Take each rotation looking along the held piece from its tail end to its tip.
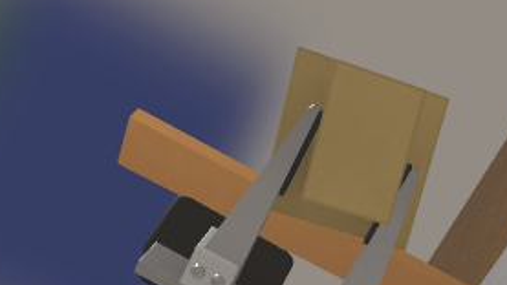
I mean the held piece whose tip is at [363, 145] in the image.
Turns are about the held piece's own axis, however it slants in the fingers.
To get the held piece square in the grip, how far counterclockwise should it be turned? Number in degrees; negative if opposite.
13
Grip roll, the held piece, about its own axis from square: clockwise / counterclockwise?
Clockwise
